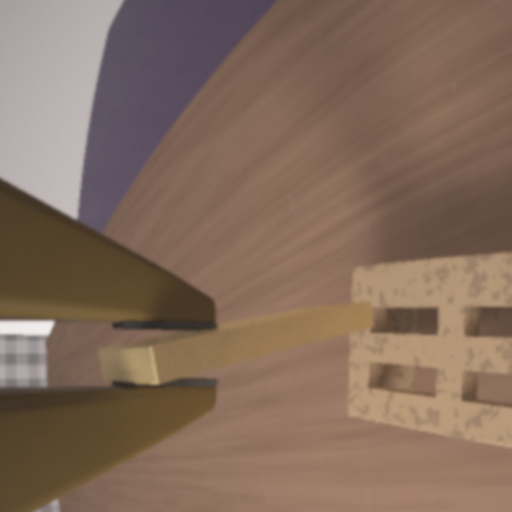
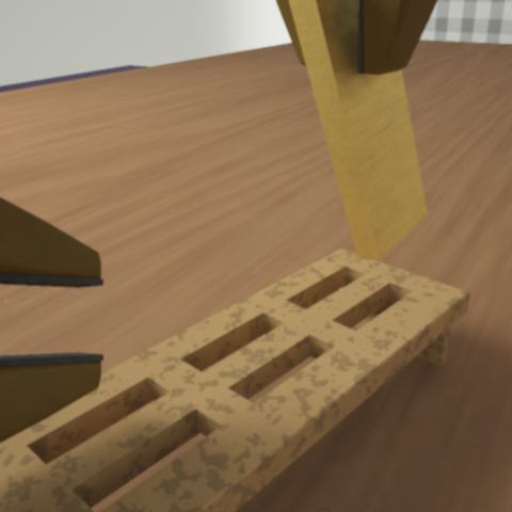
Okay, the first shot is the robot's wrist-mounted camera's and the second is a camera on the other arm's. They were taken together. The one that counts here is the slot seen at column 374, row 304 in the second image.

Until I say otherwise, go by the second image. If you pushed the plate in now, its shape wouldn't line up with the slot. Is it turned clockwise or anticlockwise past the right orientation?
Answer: It's turned anticlockwise past it.
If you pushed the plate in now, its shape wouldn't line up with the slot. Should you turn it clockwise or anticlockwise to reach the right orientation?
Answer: Turn it clockwise.
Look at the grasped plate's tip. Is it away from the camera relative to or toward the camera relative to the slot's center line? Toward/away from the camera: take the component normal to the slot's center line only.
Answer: away
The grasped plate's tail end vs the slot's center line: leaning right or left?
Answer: left
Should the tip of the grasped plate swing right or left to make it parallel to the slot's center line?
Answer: left
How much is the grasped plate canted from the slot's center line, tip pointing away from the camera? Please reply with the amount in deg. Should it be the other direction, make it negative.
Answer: 2.6
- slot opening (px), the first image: (402, 320)
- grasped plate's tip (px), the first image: (335, 317)
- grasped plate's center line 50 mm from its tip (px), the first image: (162, 356)
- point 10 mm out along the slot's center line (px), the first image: (374, 318)
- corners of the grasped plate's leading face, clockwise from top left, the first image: (301, 308), (371, 301), (374, 326), (304, 331)
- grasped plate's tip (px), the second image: (394, 236)
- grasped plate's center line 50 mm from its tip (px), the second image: (344, 11)
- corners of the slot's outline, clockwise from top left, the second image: (331, 320), (389, 282), (413, 290), (356, 331)
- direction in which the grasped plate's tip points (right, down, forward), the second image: [0.25, 0.81, 0.53]
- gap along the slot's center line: 16 mm
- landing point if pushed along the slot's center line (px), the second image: (390, 293)
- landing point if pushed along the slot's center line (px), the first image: (382, 319)
